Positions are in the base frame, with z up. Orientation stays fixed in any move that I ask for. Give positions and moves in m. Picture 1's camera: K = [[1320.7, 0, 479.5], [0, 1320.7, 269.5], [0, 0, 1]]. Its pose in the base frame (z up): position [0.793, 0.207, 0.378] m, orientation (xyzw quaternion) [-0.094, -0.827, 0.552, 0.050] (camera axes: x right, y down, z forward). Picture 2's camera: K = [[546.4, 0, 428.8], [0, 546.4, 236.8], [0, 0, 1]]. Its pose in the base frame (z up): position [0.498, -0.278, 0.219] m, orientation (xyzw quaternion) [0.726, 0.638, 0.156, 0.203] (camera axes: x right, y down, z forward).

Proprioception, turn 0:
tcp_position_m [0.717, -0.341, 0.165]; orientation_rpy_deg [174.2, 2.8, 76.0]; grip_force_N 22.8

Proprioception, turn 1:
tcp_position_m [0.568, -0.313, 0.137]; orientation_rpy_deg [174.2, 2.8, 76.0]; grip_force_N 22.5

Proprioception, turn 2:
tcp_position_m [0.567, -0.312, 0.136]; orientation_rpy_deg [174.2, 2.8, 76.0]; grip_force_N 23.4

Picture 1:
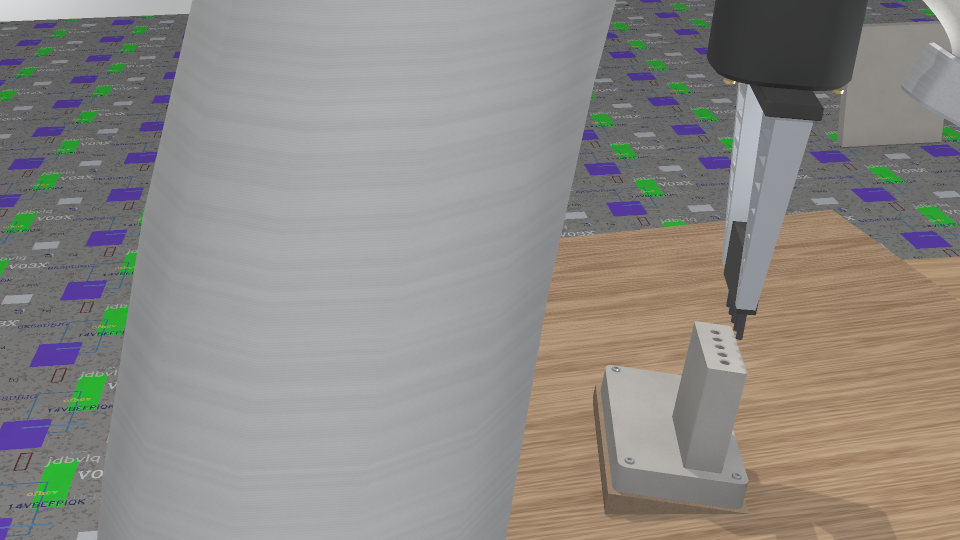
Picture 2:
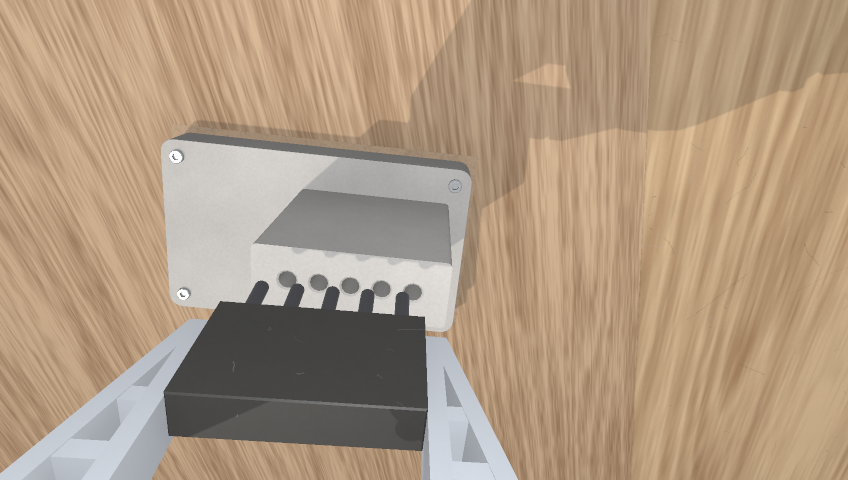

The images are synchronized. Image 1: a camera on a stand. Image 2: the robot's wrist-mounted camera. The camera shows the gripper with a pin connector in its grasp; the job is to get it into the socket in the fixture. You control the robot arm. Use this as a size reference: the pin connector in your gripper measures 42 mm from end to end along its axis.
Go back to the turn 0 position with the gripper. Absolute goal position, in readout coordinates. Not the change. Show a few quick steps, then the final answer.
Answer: Now at [0.567, -0.312, 0.136]
Move by [0.150, -0.029, 0.029]
x: 0.567 + 0.150 = 0.717
y: -0.312 - 0.029 = -0.341
z: 0.136 + 0.029 = 0.165
Answer: [0.717, -0.341, 0.165]
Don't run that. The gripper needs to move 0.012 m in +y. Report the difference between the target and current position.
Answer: [0.000, 0.012, 0.000]
